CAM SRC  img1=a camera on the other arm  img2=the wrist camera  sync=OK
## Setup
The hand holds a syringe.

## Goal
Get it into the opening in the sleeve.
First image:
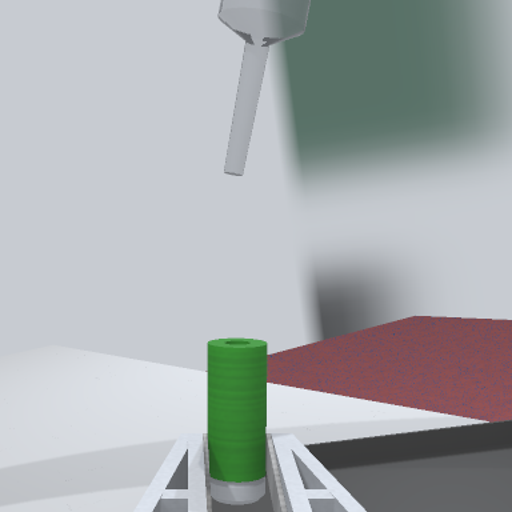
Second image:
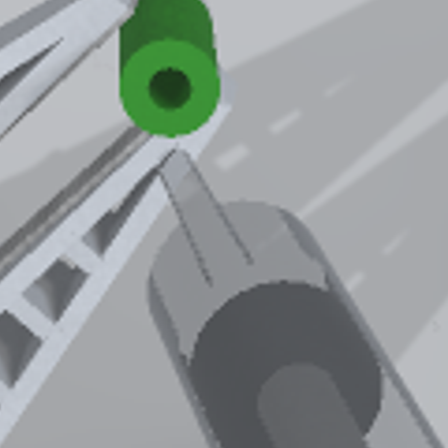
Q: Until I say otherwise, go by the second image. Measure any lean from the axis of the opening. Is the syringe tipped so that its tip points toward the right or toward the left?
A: Its tip points toward the left.
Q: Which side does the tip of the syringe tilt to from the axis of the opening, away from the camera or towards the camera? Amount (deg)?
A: towards, 5°
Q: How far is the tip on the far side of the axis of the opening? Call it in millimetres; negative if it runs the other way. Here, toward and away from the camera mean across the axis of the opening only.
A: -1.2
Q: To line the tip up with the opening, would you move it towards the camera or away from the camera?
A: away
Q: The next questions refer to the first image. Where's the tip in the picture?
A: (233, 174)
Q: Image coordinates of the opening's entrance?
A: (237, 342)
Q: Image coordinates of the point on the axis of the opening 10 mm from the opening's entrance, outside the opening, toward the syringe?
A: (238, 281)
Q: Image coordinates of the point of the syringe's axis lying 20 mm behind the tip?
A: (256, 48)
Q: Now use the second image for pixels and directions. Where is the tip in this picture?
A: (174, 165)
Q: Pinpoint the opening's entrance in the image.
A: (170, 89)
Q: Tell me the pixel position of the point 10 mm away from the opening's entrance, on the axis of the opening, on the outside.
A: (171, 119)
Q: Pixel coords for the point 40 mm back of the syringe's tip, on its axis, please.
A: (287, 380)
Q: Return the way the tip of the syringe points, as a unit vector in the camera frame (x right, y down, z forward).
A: [-0.26, -0.44, 0.86]
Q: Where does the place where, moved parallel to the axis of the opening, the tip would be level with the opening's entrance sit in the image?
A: (169, 77)
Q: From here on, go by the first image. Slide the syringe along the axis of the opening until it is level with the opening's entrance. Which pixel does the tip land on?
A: (231, 341)
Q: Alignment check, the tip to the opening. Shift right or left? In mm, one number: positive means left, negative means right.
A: -0.9
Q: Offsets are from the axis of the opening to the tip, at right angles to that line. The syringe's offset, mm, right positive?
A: -0.9 mm
